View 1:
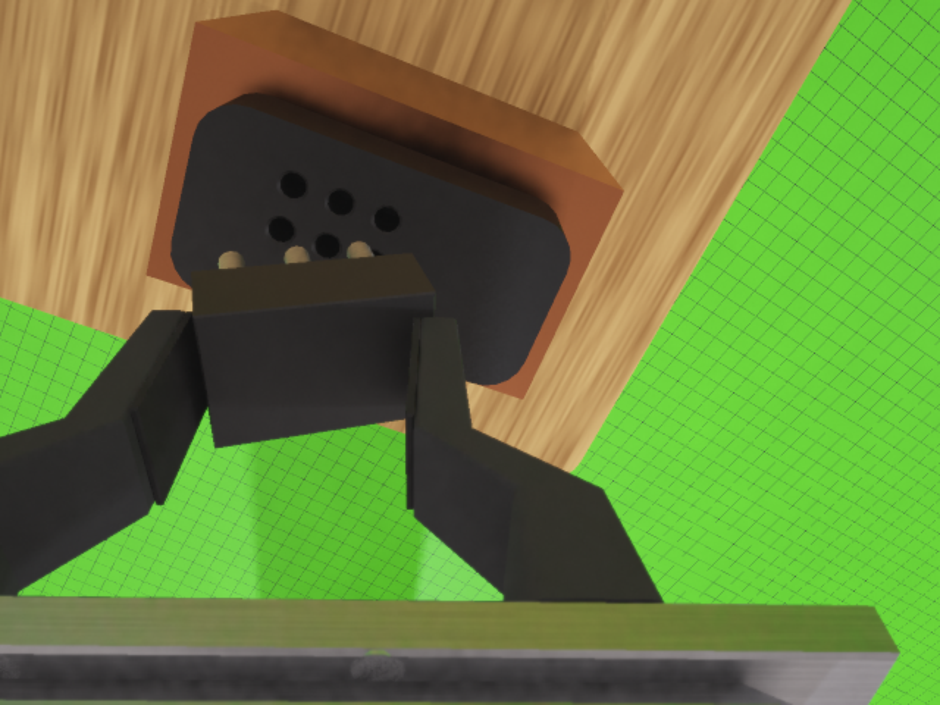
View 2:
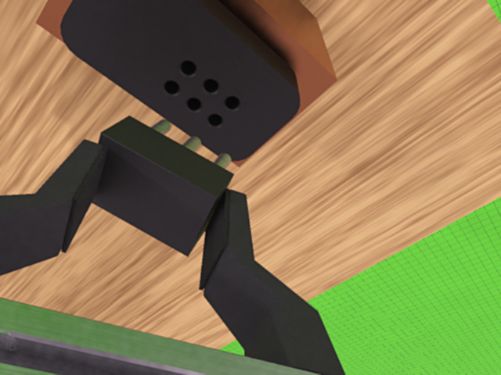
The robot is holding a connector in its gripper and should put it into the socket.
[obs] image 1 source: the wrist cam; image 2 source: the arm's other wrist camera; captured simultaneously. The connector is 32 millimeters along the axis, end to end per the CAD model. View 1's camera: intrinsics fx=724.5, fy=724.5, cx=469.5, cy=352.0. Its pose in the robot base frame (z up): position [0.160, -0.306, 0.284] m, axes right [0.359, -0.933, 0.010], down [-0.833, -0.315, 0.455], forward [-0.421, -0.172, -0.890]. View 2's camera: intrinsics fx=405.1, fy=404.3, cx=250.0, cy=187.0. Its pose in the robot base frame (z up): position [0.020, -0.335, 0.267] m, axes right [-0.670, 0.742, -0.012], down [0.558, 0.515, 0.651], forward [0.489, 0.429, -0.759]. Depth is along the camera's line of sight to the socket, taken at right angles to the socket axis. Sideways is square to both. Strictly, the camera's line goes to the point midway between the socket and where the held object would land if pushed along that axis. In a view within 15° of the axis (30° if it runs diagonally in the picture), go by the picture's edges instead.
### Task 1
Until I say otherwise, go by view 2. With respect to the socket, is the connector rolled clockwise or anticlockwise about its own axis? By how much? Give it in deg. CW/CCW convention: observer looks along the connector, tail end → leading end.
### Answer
Anticlockwise, 19°

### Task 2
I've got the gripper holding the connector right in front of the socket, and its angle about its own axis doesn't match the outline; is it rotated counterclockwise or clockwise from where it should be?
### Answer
It's rotated 19° counterclockwise from where it should be.

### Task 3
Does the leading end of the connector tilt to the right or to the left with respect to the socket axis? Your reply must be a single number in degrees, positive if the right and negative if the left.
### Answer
17

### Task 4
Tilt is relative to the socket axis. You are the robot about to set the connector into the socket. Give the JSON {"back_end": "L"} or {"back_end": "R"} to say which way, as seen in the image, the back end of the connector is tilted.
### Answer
{"back_end": "L"}

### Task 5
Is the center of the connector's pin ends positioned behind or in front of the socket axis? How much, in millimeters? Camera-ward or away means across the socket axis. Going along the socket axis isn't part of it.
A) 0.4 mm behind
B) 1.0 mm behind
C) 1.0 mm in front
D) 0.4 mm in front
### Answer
B

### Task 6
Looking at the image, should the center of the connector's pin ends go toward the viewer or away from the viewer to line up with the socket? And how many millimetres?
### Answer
Toward, 1.0 mm

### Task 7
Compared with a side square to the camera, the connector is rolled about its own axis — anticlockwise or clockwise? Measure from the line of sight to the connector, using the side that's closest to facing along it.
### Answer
Anticlockwise

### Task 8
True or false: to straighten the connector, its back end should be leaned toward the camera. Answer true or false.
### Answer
false

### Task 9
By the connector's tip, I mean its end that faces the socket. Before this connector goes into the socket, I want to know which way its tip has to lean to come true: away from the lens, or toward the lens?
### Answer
Toward the lens
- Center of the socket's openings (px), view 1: [333, 225]
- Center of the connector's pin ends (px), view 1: [298, 285]
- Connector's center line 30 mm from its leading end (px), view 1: [322, 366]
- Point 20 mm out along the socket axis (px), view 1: [319, 252]
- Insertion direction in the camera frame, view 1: [-0.01, -0.45, 0.89]
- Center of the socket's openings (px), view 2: [202, 96]
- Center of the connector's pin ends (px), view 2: [189, 155]
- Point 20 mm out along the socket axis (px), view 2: [197, 120]
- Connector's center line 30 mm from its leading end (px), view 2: [148, 195]
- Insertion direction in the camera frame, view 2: [0.01, -0.65, 0.76]
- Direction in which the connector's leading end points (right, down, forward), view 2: [0.26, -0.46, 0.85]
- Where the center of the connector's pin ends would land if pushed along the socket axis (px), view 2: [201, 98]
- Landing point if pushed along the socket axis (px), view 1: [333, 221]
